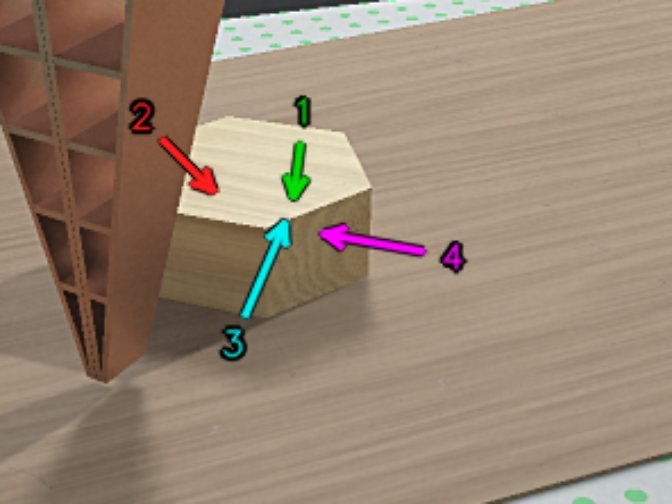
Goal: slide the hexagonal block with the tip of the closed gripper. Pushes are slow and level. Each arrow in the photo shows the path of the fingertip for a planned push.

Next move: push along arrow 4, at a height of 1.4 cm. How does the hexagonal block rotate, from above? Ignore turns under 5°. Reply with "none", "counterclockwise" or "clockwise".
none
